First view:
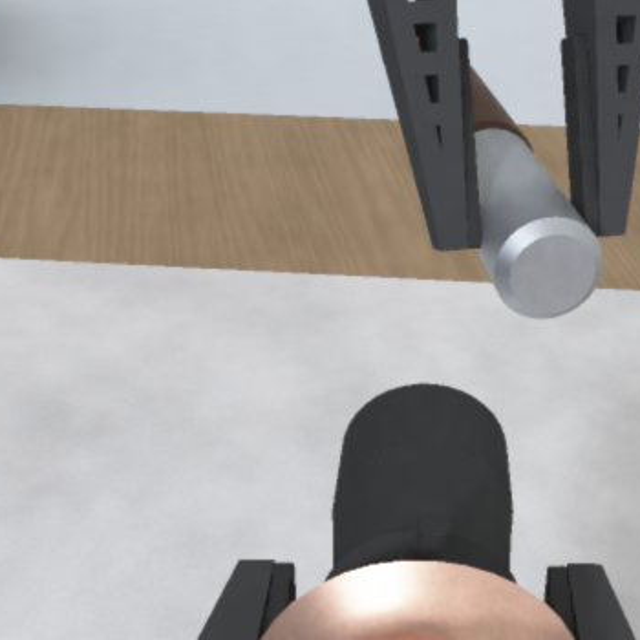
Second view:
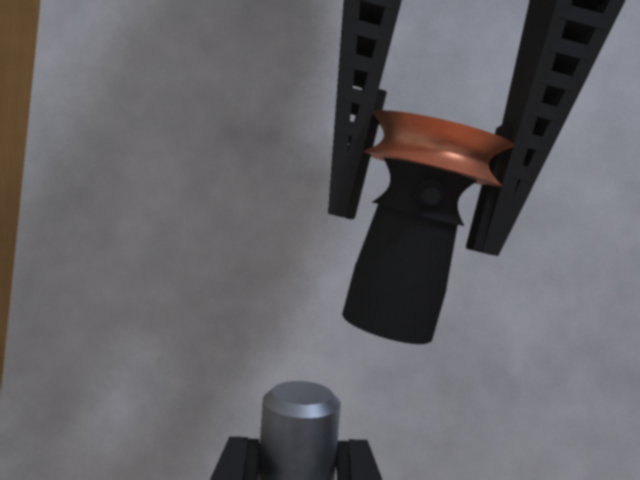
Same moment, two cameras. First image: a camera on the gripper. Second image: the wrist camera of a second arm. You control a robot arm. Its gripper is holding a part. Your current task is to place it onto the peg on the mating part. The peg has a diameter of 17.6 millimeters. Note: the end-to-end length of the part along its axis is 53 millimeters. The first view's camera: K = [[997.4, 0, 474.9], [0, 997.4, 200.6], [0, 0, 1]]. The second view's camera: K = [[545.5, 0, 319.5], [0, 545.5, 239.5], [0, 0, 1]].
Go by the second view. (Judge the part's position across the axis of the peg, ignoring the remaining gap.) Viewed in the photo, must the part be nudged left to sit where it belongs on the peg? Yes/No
Yes
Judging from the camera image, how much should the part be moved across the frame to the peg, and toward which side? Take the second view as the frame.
19.0 mm toward the left
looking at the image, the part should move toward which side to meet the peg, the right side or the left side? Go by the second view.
the left side
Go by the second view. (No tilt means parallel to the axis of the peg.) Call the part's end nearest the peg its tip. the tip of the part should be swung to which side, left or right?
right
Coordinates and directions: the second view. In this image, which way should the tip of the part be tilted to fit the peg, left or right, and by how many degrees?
Right, 10 degrees
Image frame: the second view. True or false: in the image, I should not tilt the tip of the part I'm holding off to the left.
True
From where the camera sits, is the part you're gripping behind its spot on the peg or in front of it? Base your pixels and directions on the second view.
Behind
